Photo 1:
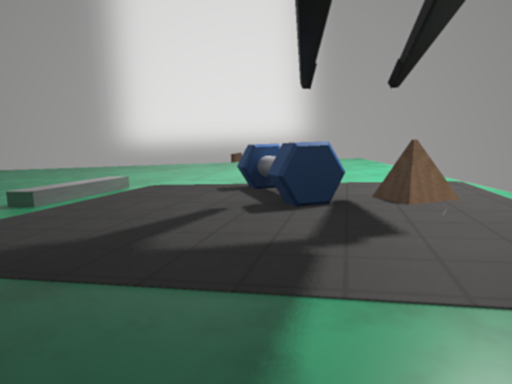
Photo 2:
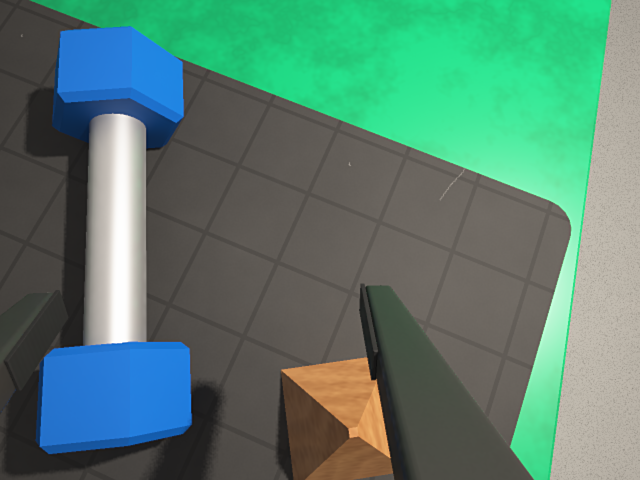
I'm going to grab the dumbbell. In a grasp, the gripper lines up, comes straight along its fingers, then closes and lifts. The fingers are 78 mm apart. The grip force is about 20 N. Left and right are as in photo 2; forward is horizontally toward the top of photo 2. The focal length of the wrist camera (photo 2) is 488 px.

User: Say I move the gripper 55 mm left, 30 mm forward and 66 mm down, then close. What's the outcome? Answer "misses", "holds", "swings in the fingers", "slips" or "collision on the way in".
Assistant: slips

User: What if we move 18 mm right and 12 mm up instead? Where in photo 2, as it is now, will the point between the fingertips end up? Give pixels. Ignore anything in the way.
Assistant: (280, 293)

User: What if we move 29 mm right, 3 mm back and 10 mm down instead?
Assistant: (323, 314)
